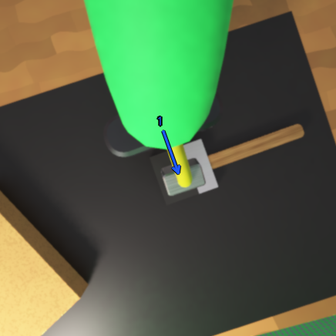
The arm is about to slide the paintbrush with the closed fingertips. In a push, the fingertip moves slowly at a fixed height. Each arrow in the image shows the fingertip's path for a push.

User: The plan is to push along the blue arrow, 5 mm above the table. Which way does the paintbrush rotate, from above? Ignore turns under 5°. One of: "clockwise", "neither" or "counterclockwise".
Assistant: counterclockwise
